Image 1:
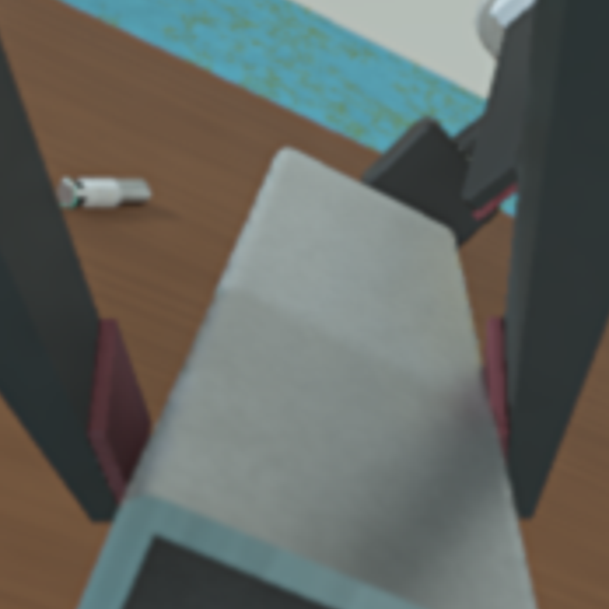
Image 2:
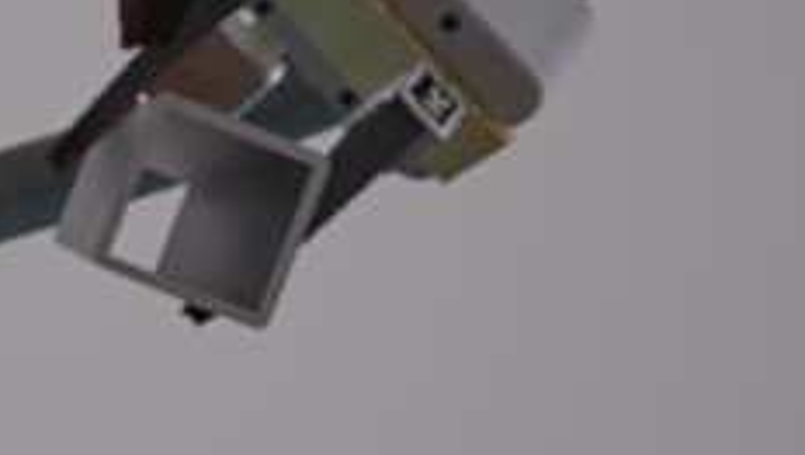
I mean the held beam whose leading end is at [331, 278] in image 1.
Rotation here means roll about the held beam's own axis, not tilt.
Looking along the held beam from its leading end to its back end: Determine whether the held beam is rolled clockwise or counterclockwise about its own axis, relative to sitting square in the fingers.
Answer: Counterclockwise
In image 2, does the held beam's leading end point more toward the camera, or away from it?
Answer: Toward
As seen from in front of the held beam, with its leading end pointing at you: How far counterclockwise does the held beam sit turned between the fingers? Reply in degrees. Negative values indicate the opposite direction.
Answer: +27
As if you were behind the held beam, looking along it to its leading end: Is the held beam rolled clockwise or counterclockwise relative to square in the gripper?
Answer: Clockwise
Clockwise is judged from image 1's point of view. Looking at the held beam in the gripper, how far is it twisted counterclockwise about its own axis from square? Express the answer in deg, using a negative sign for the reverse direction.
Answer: -27
